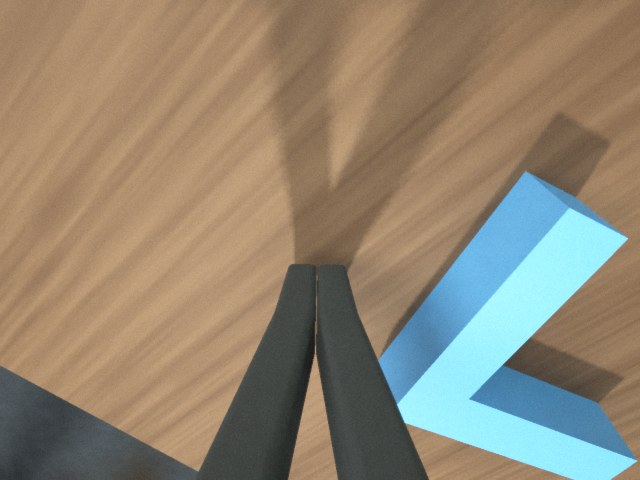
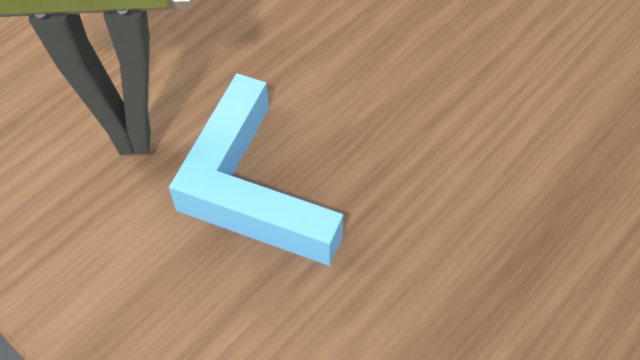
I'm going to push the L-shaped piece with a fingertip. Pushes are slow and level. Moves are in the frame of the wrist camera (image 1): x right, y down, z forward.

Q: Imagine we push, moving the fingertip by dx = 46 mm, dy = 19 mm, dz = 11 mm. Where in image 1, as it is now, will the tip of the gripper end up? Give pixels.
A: (465, 344)

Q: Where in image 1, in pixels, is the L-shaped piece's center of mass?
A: (500, 365)

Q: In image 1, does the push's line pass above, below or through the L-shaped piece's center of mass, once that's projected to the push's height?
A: Through it

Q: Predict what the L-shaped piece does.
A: It slides along with almost no turn.

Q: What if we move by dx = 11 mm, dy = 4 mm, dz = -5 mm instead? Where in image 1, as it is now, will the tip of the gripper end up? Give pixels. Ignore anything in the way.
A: (355, 306)
